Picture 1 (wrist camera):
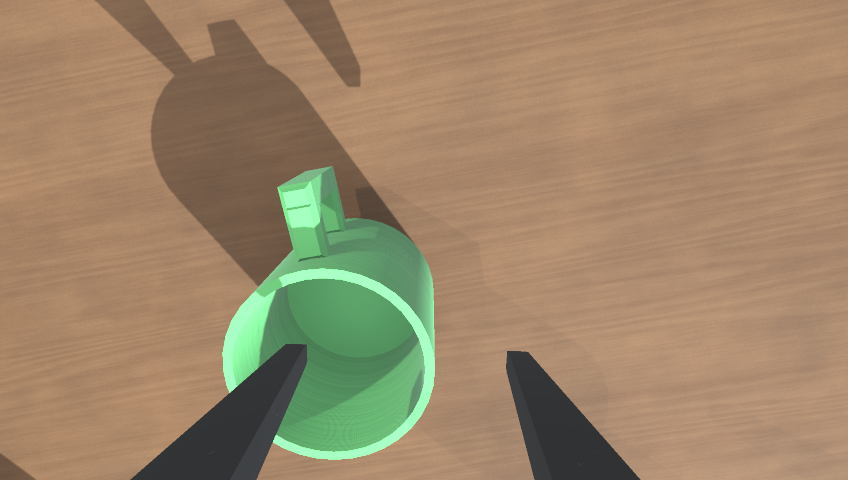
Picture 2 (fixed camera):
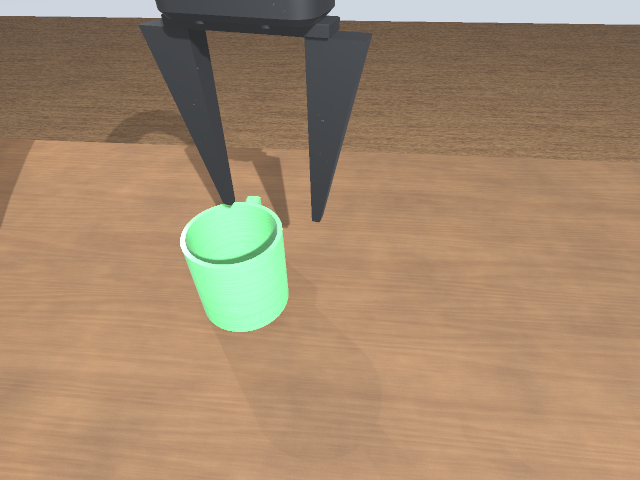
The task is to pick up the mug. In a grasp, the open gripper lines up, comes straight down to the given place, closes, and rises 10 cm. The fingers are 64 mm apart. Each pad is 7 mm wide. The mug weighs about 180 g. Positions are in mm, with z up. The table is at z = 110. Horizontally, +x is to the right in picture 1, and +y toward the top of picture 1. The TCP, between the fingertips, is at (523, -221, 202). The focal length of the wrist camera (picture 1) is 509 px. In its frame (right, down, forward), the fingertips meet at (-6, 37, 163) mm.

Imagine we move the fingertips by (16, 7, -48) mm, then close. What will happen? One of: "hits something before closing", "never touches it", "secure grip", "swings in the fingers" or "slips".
secure grip
